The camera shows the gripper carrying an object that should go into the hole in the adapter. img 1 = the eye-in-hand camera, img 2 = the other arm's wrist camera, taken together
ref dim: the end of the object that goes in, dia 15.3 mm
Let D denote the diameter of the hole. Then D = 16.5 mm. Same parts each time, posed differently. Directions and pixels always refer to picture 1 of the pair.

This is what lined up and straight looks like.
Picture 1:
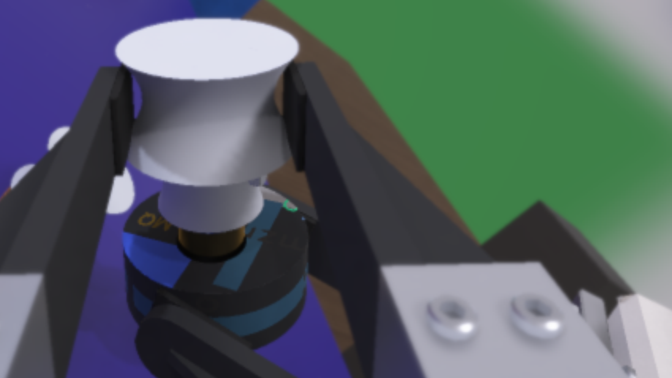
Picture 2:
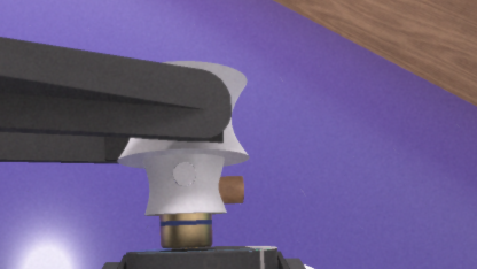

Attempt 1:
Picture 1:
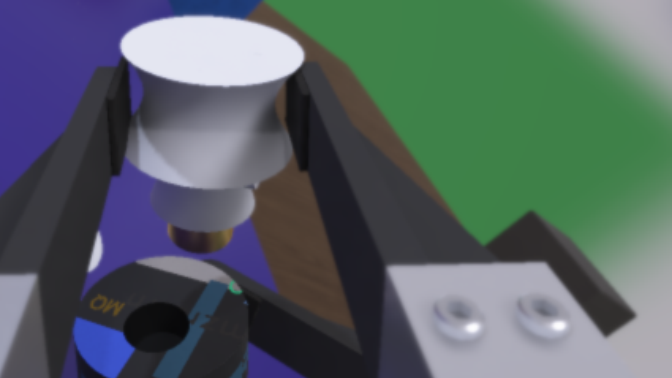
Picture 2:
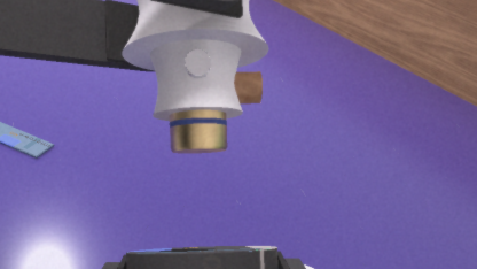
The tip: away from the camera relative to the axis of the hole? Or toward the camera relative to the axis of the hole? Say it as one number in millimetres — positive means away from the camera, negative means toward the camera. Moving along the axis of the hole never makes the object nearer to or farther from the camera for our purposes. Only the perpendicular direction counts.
-1.2
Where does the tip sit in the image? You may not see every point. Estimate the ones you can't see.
(200, 232)
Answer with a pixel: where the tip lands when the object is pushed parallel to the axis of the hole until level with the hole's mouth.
(202, 326)

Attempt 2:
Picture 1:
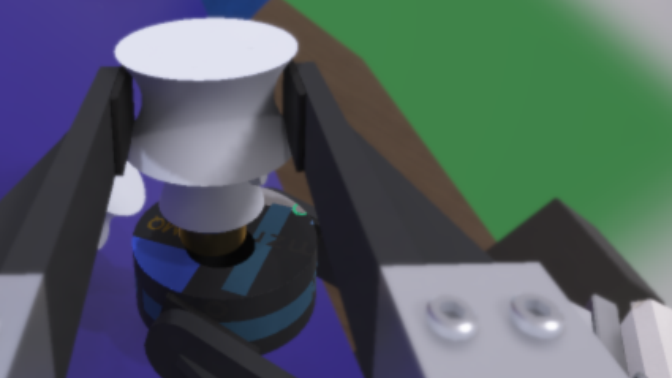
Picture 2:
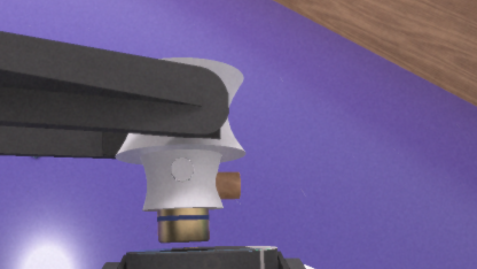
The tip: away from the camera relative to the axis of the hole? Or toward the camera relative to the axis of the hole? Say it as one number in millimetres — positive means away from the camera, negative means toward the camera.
0.0
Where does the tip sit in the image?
(212, 235)
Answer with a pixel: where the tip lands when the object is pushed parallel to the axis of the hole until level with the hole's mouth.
(213, 244)

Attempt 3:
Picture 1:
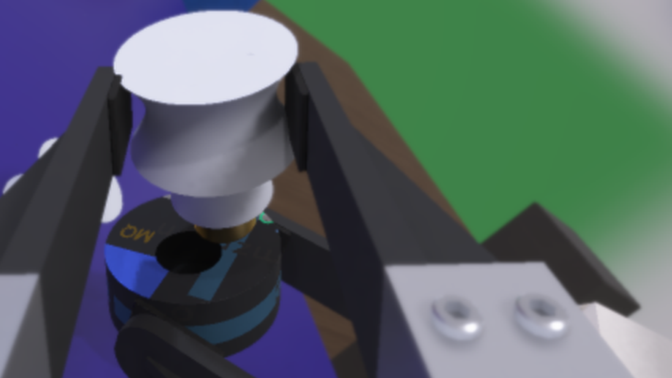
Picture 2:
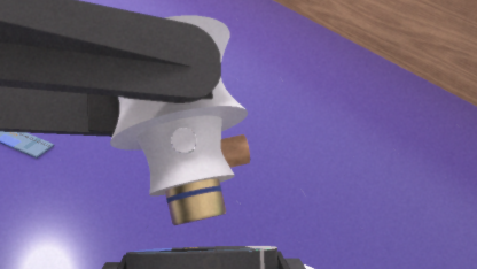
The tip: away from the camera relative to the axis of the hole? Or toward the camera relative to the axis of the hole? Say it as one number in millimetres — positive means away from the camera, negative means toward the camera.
0.1
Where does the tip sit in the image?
(225, 220)
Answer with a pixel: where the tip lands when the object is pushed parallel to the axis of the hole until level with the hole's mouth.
(225, 250)
